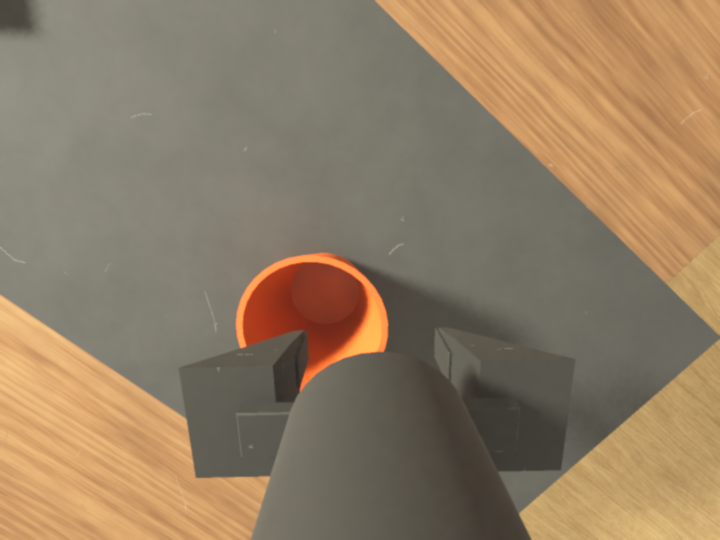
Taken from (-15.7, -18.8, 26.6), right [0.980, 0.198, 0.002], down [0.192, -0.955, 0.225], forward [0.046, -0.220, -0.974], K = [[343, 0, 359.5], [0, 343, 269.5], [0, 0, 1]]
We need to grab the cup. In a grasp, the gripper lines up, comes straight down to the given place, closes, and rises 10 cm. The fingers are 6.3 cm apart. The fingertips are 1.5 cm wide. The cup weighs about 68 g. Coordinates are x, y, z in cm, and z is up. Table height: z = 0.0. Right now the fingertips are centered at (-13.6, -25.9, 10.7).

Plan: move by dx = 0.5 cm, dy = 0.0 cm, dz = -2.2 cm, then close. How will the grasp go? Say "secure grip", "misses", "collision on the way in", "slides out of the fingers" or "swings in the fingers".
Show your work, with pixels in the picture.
Open fingertips: (322, 330) and (434, 327)
Their height above the table: 8.5 cm
Way in: clear.
Between the pads: nothing. They close 0.5 cm short of it.
Answer: misses
